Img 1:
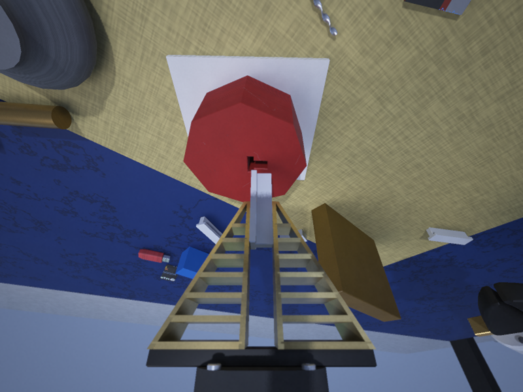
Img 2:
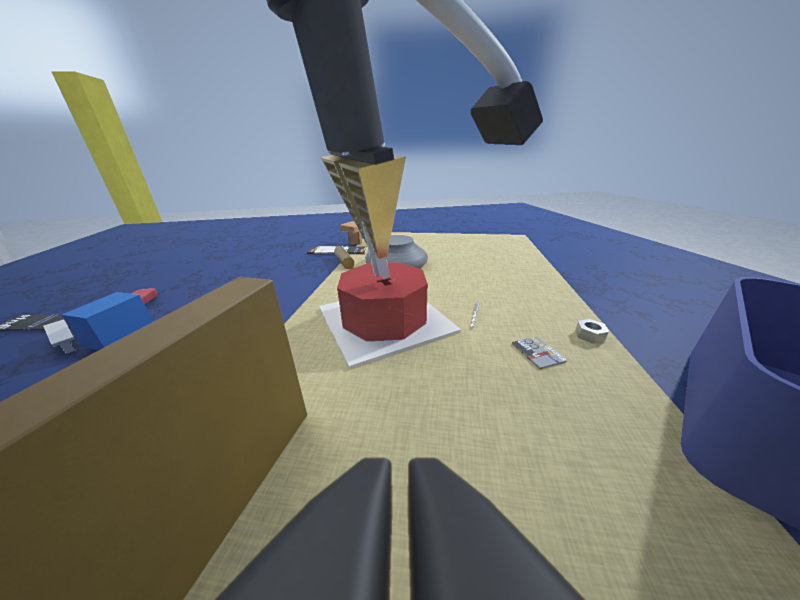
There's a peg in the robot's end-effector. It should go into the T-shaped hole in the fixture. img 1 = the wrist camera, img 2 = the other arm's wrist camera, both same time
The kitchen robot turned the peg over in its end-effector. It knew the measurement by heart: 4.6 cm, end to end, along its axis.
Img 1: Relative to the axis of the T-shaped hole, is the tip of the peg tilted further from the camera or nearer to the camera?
nearer
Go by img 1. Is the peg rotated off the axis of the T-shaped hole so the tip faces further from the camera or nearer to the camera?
nearer
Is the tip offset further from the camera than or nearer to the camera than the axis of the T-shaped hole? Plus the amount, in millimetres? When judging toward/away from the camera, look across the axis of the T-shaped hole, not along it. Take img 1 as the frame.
further, 2 mm
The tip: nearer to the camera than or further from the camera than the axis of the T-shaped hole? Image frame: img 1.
further
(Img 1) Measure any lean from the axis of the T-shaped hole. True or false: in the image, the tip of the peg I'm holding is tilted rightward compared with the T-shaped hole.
False
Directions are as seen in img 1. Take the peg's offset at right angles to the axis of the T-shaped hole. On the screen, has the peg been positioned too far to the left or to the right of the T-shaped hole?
It has been positioned too far to the right.
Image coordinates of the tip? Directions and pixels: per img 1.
(261, 175)
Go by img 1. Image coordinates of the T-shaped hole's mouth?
(257, 164)
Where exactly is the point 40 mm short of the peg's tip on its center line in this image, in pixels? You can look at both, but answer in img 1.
(261, 235)
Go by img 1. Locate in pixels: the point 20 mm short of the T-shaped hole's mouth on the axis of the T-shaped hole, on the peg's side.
(255, 186)
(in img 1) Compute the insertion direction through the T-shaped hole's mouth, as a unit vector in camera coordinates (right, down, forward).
[0.05, -0.73, 0.68]
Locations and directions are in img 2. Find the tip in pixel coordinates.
(383, 275)
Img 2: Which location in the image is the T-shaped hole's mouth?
(385, 281)
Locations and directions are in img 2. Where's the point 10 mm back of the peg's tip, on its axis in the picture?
(381, 264)
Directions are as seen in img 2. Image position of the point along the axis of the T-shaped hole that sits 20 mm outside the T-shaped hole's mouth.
(384, 259)
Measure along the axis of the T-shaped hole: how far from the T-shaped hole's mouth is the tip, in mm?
7 mm
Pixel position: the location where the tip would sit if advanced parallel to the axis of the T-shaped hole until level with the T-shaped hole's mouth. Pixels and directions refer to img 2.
(384, 283)
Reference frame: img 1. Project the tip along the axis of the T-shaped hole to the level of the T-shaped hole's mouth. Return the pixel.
(261, 167)
